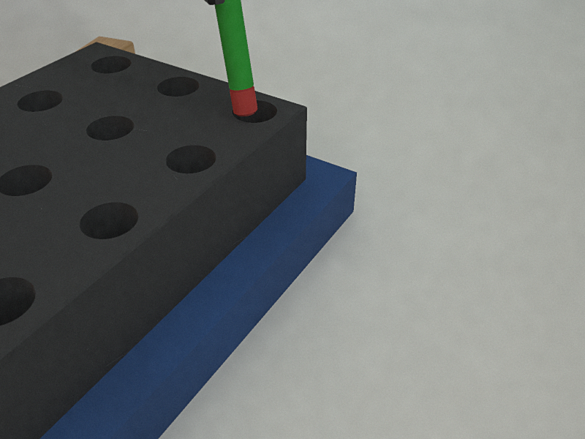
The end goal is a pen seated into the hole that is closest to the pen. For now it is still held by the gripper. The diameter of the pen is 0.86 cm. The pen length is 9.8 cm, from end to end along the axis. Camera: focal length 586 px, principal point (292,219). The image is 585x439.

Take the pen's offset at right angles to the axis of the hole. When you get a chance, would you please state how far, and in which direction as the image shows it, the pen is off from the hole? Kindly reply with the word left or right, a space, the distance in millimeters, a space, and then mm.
left 3.2 mm
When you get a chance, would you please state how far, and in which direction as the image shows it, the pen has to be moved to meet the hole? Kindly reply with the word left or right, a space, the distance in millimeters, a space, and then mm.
right 3.2 mm
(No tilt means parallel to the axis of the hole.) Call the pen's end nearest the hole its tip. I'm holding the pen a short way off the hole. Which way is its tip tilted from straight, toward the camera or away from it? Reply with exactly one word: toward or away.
toward
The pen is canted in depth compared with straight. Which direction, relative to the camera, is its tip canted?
Toward the camera
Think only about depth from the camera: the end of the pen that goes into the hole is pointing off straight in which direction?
Toward the camera
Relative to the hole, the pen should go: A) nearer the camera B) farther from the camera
B
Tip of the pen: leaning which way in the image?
Right
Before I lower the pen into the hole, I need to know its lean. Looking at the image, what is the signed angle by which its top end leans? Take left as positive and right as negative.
6°
